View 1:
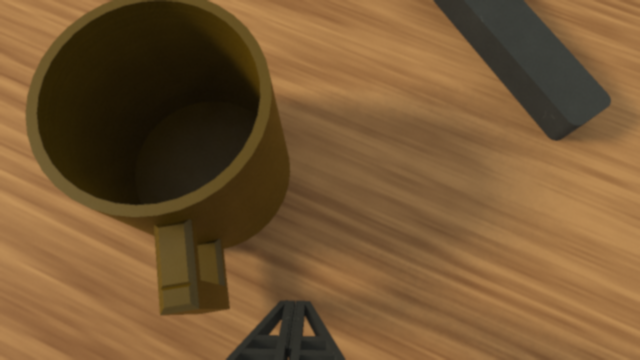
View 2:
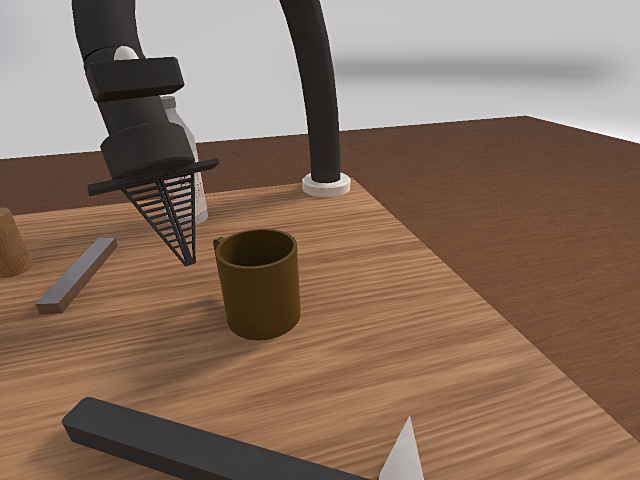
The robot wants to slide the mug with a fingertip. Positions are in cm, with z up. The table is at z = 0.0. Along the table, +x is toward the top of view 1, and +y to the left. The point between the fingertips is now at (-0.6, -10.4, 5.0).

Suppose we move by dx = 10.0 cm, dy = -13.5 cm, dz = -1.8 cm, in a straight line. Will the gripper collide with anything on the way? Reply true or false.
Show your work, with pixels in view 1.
Path of the gripper's tip: (295, 306) to (613, 66)
Height above the table: 5.0 cm to 3.2 cm
Nothing is in the way.
Answer: false
